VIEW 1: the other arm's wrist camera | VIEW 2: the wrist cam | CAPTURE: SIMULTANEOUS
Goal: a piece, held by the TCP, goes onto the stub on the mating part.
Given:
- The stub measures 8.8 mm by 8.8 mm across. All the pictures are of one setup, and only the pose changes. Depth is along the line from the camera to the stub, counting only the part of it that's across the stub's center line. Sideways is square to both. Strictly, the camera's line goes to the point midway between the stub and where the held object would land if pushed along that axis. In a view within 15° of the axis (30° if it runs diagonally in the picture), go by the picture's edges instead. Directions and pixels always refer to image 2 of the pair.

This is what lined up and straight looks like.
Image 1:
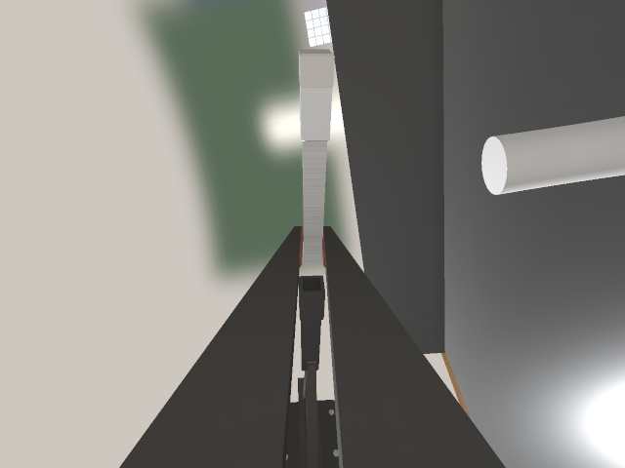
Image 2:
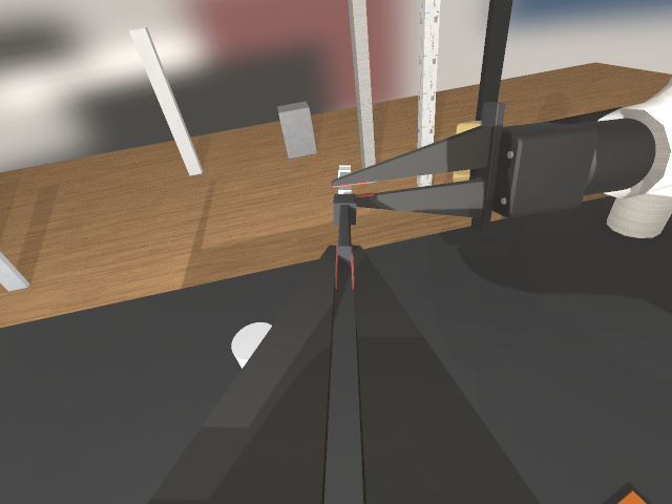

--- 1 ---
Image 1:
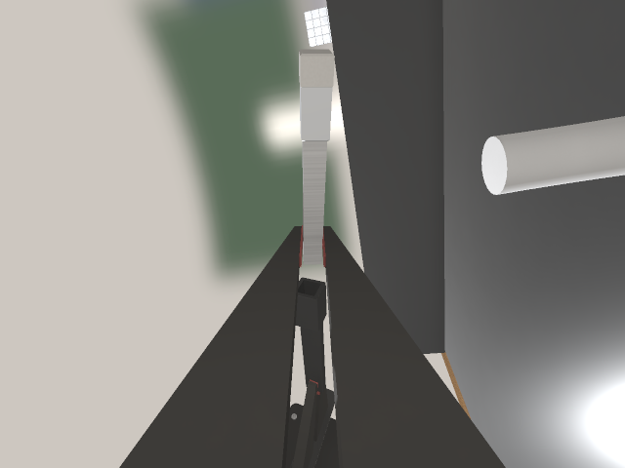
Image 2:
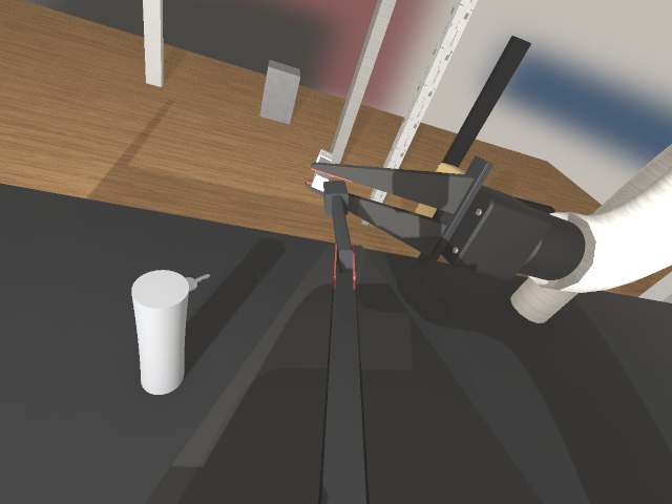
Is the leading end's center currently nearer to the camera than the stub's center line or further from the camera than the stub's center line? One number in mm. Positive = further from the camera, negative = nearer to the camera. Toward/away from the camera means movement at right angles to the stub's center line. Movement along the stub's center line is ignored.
+1.0
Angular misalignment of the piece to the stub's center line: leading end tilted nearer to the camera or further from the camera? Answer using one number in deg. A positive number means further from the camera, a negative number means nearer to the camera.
-5
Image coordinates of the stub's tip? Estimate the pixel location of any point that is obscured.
(320, 183)
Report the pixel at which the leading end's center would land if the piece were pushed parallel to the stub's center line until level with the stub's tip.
(334, 186)

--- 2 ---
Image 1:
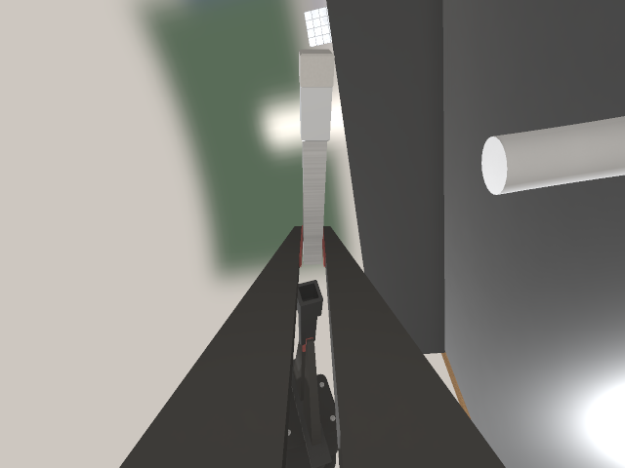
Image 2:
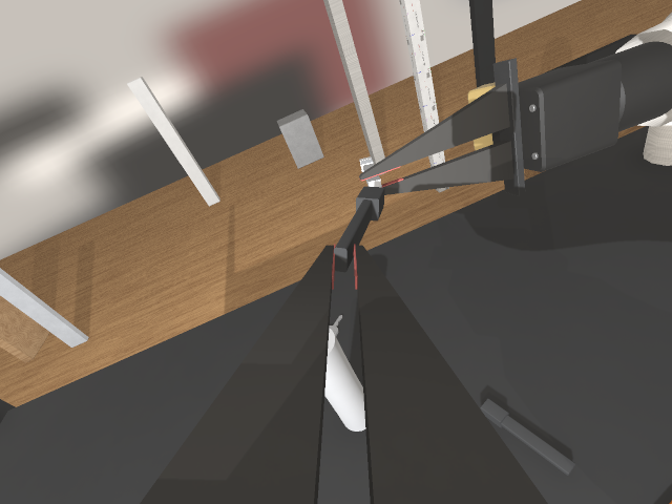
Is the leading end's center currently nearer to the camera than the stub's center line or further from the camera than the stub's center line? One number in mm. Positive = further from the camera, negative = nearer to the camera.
-1.9
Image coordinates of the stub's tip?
(375, 186)
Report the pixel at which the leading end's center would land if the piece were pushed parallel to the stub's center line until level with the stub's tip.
(369, 186)
